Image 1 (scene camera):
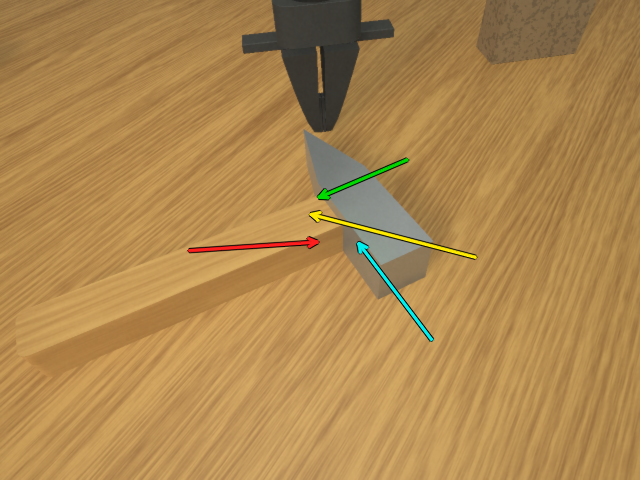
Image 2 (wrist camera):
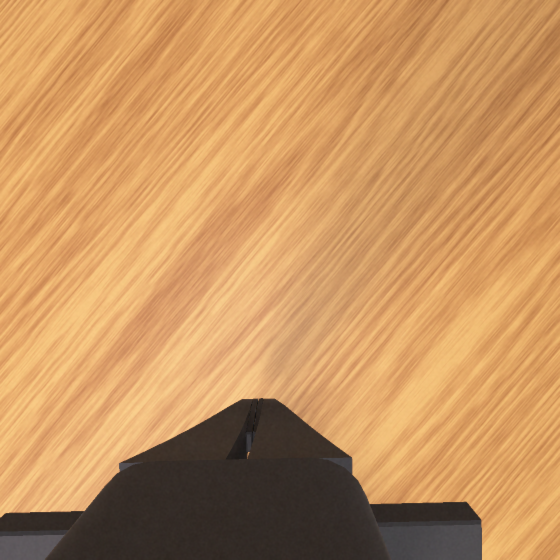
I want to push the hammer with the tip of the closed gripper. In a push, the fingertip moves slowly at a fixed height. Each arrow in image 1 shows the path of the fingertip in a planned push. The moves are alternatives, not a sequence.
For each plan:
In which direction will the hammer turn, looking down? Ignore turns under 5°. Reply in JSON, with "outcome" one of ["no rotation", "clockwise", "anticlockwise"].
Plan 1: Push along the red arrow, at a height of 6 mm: {"outcome": "anticlockwise"}
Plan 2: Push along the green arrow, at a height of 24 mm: {"outcome": "anticlockwise"}
